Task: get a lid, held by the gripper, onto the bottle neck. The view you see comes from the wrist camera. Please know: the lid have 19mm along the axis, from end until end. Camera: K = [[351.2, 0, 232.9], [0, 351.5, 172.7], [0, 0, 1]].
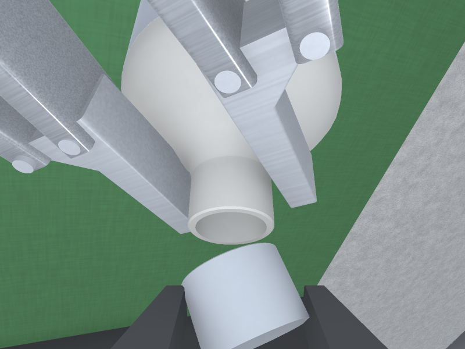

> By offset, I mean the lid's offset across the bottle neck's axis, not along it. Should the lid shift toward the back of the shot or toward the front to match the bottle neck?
Toward the front

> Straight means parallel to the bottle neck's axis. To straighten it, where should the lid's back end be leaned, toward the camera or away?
It should be leaned toward the camera.

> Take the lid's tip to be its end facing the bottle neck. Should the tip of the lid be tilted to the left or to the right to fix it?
The tip should be tilted to the right.

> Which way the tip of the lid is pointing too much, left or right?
It points too much to the left.

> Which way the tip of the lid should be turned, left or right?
It should be turned to the right.
